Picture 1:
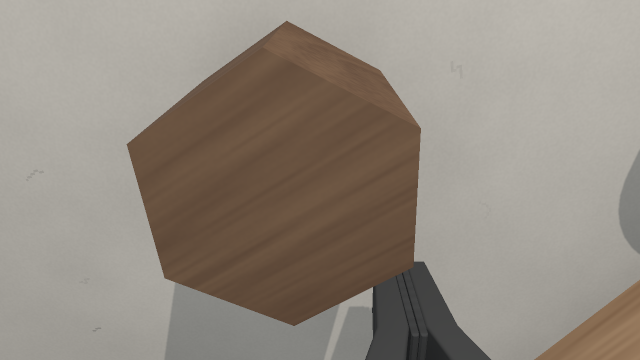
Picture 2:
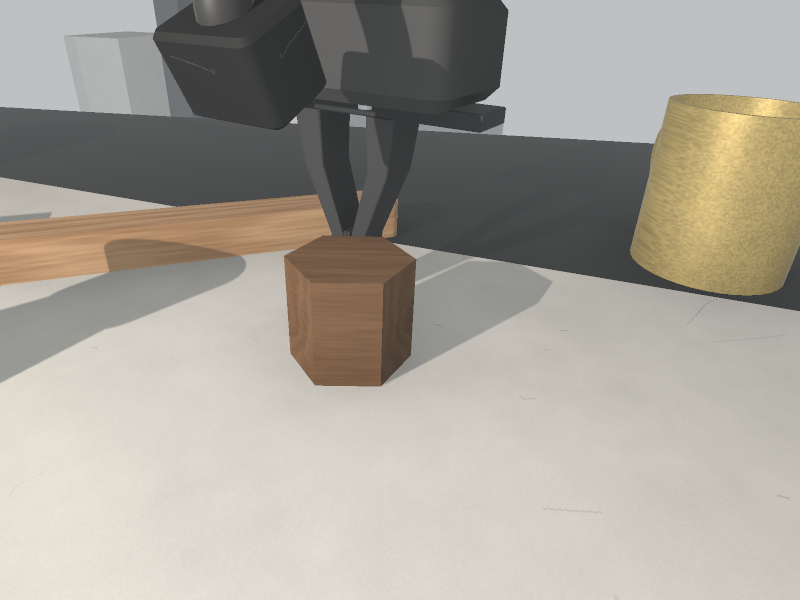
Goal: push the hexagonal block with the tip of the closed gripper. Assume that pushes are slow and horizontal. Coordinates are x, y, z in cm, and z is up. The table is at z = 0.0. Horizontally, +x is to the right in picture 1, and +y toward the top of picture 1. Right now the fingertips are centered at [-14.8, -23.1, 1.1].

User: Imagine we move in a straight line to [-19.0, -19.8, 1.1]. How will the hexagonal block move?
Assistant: It slides, and turns clockwise by about 45° (seen from above).
